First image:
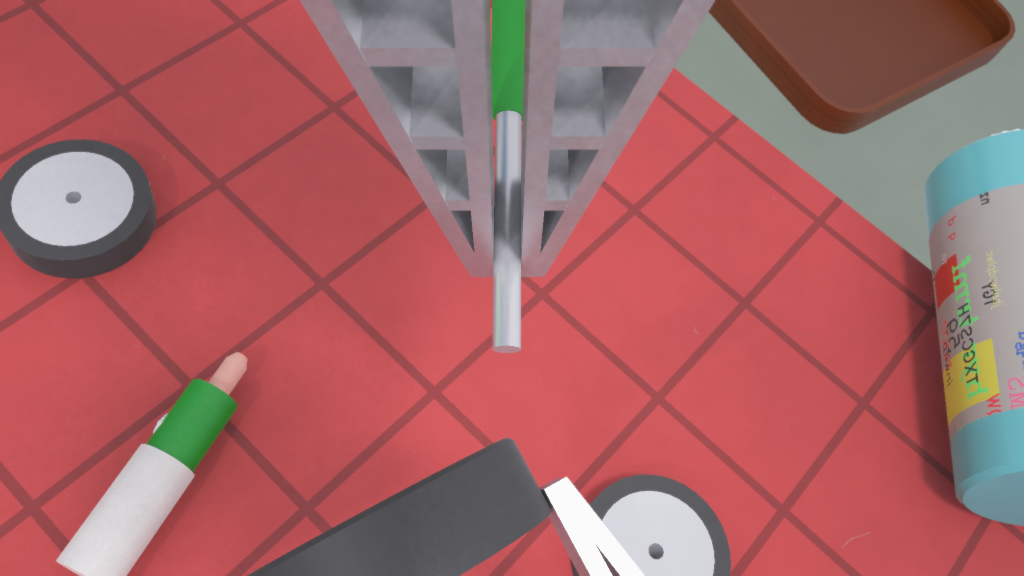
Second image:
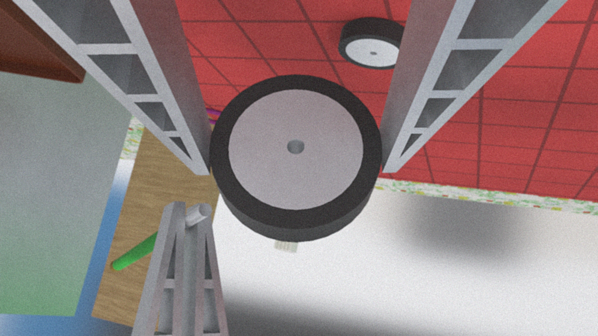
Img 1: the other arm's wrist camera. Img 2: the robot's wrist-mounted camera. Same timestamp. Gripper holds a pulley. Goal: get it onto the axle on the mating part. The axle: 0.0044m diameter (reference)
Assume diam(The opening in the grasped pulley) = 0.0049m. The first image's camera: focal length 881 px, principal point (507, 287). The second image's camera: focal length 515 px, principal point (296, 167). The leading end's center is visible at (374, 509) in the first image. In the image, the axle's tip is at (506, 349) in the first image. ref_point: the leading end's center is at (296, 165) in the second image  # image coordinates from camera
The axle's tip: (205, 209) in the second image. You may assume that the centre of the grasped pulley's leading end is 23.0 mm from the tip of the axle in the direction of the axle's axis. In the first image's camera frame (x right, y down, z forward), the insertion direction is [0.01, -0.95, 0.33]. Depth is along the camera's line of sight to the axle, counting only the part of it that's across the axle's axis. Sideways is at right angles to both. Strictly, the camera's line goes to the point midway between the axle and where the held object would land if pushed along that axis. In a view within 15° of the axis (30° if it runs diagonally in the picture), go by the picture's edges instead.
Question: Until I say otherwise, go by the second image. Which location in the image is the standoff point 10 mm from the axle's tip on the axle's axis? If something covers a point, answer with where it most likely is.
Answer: (216, 202)
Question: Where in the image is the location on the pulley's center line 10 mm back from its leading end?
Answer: (295, 151)
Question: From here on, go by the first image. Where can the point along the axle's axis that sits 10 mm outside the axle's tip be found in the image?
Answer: (506, 414)
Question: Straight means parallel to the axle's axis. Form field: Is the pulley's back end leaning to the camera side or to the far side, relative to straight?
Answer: The back end leans 6° to the far side.
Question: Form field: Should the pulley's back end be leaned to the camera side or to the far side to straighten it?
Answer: The back end should be leaned 6° to the camera side.
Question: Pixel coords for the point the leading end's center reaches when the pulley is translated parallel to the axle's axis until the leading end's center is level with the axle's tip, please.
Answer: (382, 364)
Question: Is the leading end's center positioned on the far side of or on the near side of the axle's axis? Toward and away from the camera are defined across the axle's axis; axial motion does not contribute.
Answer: Far side
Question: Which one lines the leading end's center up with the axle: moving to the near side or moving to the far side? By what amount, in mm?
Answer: 11.7 mm to the near side
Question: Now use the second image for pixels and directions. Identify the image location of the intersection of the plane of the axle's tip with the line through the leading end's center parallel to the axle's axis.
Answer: (263, 185)
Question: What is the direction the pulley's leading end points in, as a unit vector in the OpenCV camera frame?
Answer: [0.00, 0.41, 0.91]
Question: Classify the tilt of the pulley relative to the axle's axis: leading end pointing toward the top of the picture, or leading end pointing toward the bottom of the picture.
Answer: Down
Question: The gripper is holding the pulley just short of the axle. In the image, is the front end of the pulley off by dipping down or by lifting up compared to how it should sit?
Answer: down
